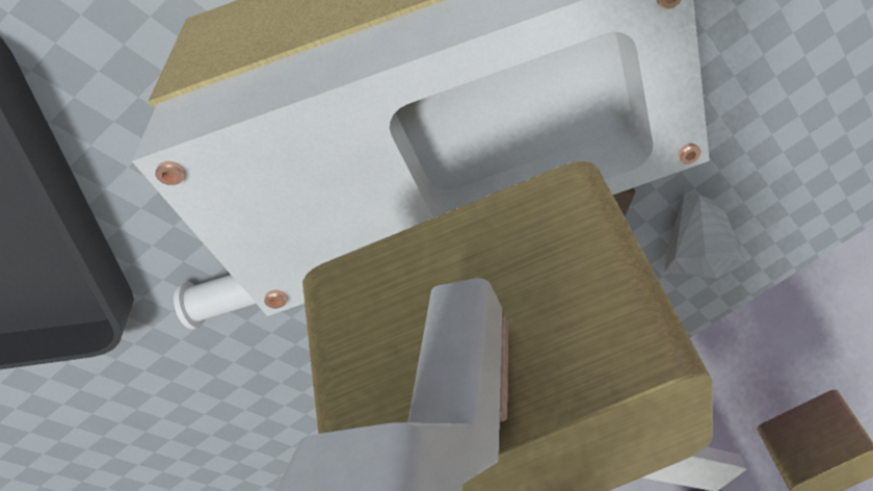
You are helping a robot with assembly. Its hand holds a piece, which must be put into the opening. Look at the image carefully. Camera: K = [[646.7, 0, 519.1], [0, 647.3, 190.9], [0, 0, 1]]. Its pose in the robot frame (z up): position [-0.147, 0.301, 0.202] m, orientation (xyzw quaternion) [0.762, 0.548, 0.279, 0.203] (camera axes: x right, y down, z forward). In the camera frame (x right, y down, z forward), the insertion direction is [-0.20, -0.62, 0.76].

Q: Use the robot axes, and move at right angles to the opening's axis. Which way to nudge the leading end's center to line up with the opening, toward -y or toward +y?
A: +y
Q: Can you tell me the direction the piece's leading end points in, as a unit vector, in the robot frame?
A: [-0.18, -0.06, -0.98]
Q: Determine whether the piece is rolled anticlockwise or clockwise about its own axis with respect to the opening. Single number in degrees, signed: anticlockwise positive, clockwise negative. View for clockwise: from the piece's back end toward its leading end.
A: 1
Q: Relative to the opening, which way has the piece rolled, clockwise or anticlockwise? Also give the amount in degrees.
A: anticlockwise, 1°
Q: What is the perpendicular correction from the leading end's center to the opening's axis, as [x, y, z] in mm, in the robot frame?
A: [-0.2, 19.8, 0.0]
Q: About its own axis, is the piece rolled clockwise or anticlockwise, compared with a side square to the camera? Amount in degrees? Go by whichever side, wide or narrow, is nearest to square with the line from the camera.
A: anticlockwise, 7°
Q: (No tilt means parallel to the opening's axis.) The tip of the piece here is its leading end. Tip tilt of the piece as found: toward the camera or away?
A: As found, the tip is tilted 10° toward the camera.
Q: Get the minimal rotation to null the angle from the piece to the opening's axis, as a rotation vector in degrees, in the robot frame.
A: [3, -10, 0]
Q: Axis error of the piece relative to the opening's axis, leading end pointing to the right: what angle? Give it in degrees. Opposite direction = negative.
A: -4
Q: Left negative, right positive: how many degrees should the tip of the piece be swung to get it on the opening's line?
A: 4°
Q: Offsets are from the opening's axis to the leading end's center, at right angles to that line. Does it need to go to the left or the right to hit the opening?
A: right
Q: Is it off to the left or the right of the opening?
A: left
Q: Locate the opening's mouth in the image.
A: (529, 139)
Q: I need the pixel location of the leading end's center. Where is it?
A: (474, 268)
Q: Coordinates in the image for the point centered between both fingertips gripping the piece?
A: (519, 395)
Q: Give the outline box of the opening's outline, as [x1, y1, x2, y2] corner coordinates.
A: [379, 23, 656, 236]
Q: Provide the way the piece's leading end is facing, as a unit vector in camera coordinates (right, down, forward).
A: [-0.30, -0.72, 0.63]
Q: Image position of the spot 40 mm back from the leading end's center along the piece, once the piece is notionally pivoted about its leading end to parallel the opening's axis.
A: (513, 449)
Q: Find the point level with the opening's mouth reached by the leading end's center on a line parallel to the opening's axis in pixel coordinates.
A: (453, 165)
